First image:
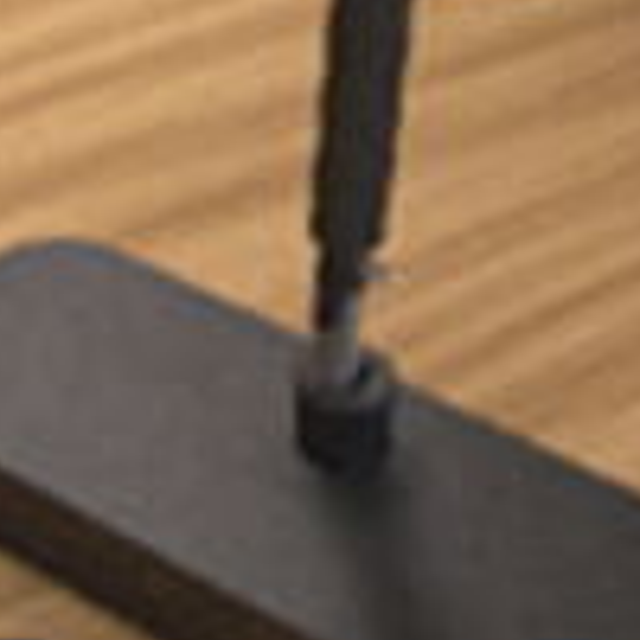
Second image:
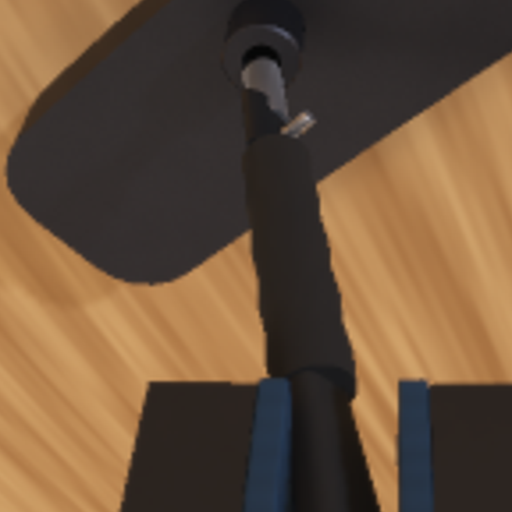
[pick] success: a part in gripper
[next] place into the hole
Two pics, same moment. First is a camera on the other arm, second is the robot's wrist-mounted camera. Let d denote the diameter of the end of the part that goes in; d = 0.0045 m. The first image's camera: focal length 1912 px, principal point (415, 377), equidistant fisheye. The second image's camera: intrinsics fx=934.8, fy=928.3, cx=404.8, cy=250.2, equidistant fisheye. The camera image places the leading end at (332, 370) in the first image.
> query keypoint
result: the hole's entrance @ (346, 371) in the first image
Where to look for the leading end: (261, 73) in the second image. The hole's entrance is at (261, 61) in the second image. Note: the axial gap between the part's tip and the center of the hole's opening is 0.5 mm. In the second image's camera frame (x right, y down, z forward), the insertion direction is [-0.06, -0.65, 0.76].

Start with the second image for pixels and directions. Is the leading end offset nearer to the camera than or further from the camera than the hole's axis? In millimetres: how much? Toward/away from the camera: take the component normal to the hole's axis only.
Further, 1 mm
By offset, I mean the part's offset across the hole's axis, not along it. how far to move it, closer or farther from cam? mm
closer, 1 mm
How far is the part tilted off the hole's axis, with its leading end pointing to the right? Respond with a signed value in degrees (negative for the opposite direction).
-8
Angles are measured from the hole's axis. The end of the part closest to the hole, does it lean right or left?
It leans left.
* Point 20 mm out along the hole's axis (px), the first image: (355, 202)
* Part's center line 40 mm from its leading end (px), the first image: (366, 46)
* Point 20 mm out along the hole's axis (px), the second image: (247, 154)
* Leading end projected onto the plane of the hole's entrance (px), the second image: (262, 71)
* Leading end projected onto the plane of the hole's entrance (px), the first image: (332, 374)
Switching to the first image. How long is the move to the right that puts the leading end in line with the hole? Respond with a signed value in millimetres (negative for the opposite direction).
1
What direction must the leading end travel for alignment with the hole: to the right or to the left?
Right
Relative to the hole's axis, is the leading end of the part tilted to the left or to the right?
Left
